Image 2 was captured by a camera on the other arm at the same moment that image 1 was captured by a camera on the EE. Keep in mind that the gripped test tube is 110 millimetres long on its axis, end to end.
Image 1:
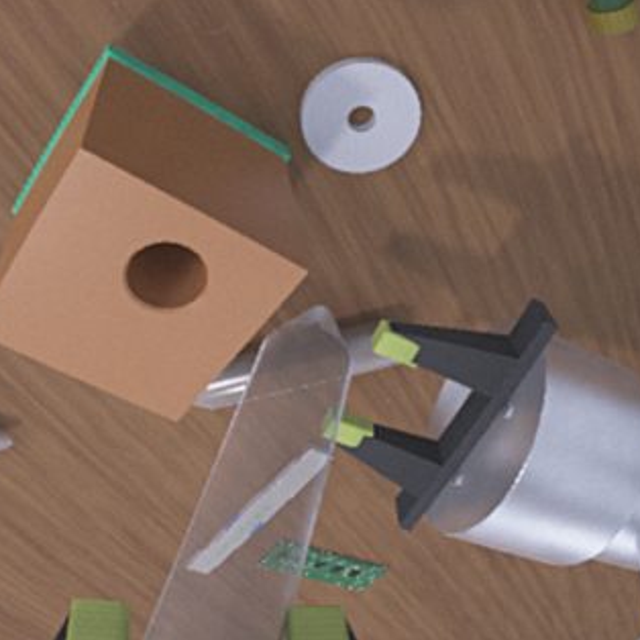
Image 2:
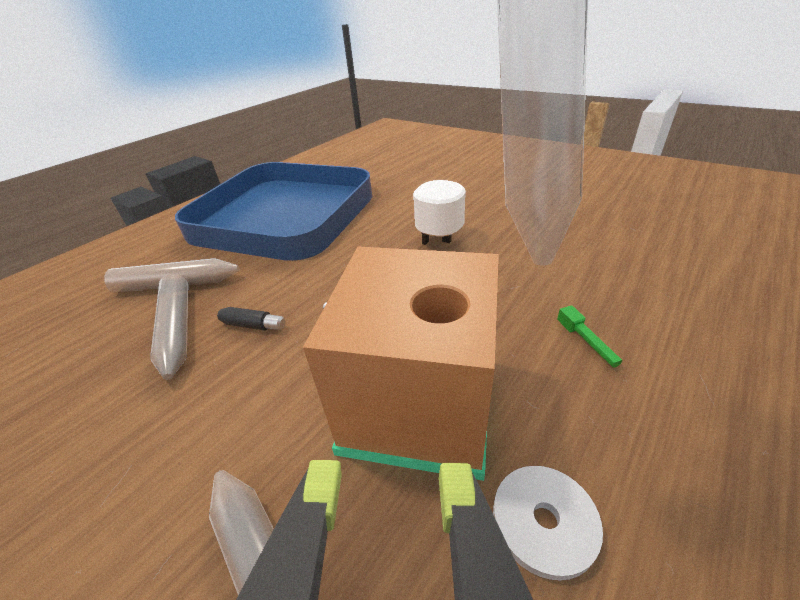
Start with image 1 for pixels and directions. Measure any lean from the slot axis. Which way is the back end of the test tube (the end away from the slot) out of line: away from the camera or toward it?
Toward it
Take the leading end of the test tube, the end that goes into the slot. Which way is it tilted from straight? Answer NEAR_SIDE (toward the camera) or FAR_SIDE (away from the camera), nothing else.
FAR_SIDE
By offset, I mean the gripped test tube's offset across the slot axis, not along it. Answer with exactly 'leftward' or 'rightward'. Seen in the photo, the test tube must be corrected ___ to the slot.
leftward
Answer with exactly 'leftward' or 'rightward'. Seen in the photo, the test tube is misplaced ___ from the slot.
rightward
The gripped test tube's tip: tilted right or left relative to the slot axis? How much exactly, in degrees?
Right, 17°
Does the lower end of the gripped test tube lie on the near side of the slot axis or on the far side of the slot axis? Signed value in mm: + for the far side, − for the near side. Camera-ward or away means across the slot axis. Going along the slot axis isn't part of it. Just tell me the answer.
-14.6
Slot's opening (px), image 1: (166, 278)
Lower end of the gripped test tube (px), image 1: (320, 314)
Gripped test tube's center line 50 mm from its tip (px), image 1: (275, 457)
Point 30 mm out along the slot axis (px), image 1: (163, 343)
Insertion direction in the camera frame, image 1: [-0.03, -0.61, 0.79]
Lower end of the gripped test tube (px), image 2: (543, 262)
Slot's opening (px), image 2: (439, 302)
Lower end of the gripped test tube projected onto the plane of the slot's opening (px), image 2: (525, 349)
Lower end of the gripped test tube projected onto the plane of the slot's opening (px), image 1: (302, 227)
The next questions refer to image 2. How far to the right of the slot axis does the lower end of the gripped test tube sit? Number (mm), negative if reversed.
36.4
